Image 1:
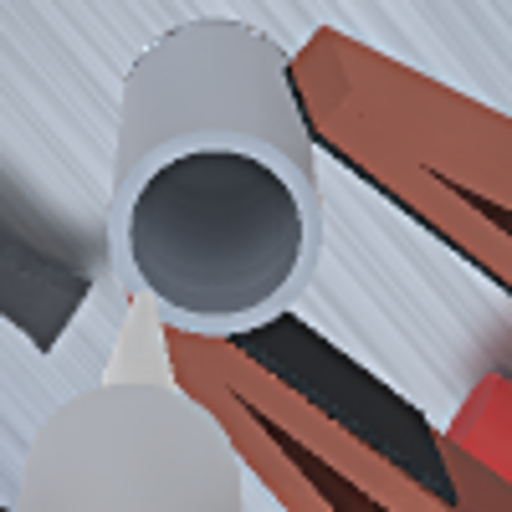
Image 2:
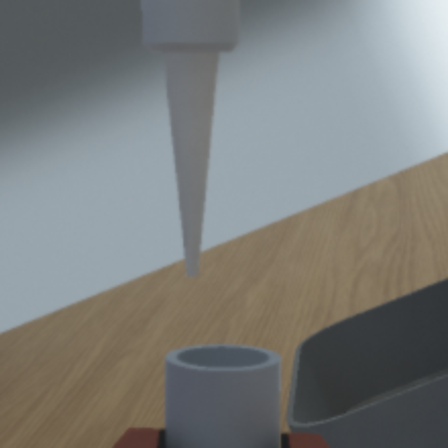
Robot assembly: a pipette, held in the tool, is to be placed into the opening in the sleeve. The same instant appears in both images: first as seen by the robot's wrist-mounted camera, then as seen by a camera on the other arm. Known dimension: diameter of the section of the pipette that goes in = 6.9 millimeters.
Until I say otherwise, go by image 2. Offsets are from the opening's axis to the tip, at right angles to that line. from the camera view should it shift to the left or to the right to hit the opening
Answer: to the right
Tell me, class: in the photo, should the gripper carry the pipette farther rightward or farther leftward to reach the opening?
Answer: It should carry it farther rightward.
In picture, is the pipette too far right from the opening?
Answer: No
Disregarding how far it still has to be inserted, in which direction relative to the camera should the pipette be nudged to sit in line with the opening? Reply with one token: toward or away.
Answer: toward
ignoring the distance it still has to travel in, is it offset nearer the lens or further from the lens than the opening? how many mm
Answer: further from the lens, 3 mm
